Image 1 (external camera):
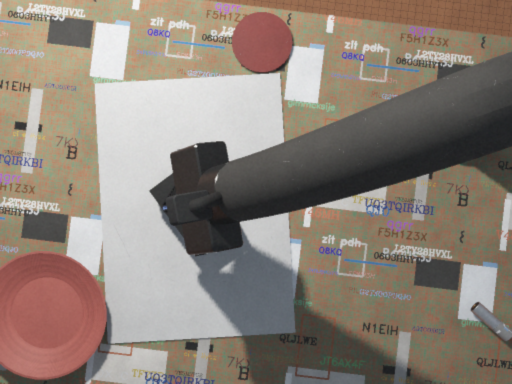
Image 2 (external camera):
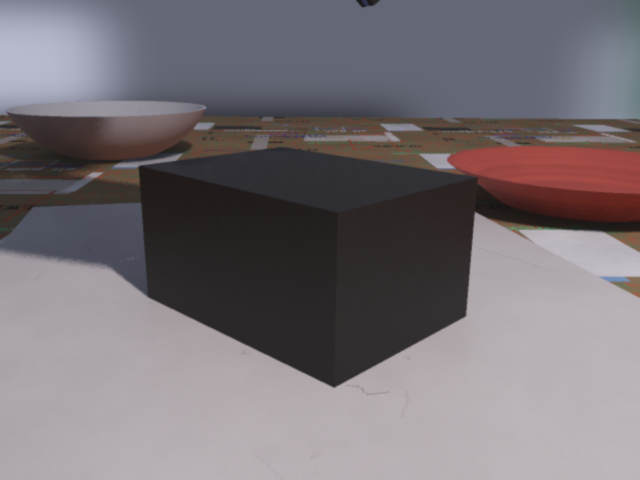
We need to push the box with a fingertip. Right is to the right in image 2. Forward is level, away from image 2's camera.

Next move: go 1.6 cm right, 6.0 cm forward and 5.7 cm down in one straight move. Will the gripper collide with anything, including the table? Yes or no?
No
